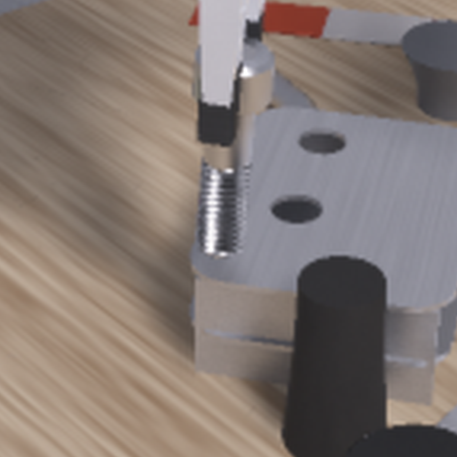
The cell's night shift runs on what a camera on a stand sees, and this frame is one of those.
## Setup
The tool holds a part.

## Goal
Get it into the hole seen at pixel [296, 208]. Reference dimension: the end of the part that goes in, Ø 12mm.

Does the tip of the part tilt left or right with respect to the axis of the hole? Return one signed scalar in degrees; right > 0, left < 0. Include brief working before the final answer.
Tip at (219, 244)
20 mm back along its center line: (225, 174)
If it were straight, that would be at (220, 173)
The difference has a component of 5.0 px right
At about 4.22 px/mm, that's 5.0 / 4.22 = 1.2 mm
Its upper end leans asin(1.2 / 20) = 3° that way, so its tip points left
Answer: -3

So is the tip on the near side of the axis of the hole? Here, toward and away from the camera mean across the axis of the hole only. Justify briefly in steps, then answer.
Tip at (219, 244), hole at (296, 208)
Gap along the axis ≈ 5.3 mm
Pushed straight in, it lands at (219, 262)
Its miss has a component of 54.6 px to the near side
Scale that way ≈ 2.26 px/mm
Offset = 54.6 / 2.26 = 24.2 mm
Answer: Yes

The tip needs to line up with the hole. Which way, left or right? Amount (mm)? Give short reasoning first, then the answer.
Tip at (219, 244), hole at (296, 208)
Gap along the axis ≈ 5.3 mm
Pushed straight in, it lands at (219, 262)
Its miss has a component of 76.1 px left
Scale that way ≈ 4.01 px/mm
Offset = 76.1 / 4.01 = 19.0 mm
Answer: Right, 19.0 mm
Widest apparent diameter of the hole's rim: 52 px
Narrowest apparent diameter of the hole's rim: 29 px
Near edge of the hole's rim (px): (296, 223)
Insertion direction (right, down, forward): [-0.05, 0.90, 0.43]
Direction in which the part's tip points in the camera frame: [-0.11, 0.90, 0.43]
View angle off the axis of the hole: 57°
